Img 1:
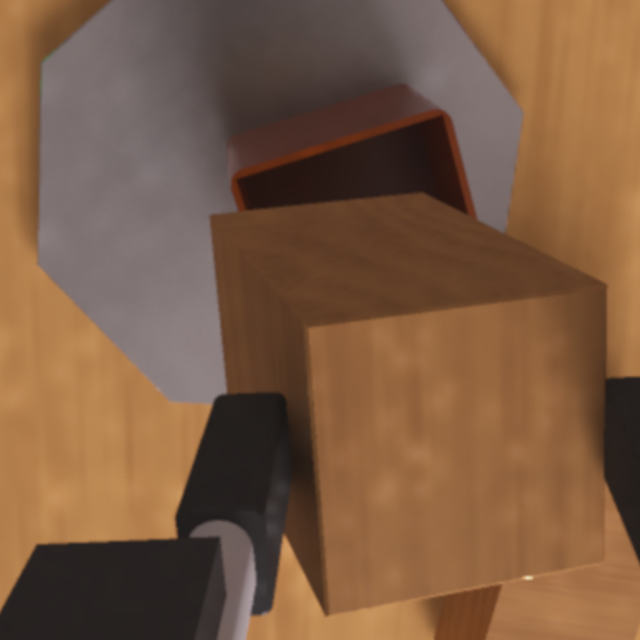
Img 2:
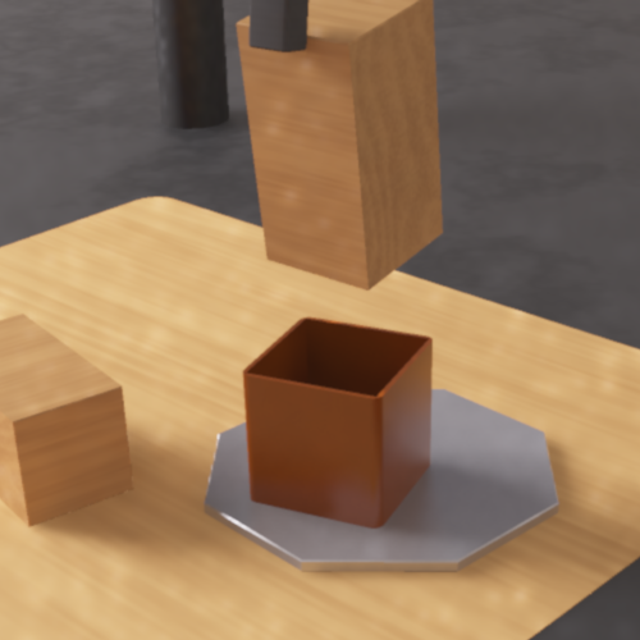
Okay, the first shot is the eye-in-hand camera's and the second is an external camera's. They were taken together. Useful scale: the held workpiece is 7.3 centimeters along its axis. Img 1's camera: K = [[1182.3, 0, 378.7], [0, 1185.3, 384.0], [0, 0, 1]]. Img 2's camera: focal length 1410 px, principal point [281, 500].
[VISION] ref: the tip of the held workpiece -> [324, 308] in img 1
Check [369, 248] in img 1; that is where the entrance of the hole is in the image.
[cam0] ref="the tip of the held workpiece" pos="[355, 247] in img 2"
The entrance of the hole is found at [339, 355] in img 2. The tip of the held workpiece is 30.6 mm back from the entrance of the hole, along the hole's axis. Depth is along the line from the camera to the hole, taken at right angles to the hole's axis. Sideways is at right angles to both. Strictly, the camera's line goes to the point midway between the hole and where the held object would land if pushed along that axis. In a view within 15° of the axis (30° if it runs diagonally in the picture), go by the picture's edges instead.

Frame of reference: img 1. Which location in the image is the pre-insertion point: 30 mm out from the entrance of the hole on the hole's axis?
[390, 288]
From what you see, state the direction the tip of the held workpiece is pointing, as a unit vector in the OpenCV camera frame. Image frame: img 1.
[-0.28, -0.30, 0.91]
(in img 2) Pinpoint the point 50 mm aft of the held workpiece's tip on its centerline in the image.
[341, 89]
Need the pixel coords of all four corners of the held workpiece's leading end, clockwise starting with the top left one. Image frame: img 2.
[269, 260], [342, 207], [440, 234], [368, 290]
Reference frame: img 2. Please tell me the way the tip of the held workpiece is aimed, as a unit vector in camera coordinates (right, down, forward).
[0.11, 0.77, 0.63]
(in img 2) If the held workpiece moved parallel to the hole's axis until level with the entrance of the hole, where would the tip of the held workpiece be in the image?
[356, 339]
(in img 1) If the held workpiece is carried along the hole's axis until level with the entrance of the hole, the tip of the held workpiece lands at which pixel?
[310, 265]
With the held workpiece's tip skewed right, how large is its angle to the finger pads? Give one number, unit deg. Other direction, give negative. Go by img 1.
-16
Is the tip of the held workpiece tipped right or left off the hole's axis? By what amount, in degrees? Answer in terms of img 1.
left, 9°
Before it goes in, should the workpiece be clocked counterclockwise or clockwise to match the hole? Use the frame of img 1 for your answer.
counterclockwise
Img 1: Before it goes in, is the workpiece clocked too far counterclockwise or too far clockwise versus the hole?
clockwise
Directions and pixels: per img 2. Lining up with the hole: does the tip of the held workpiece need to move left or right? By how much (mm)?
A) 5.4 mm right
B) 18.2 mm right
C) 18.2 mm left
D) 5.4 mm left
D
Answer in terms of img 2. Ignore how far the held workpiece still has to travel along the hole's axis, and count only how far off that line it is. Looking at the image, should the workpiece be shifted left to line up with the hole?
Yes
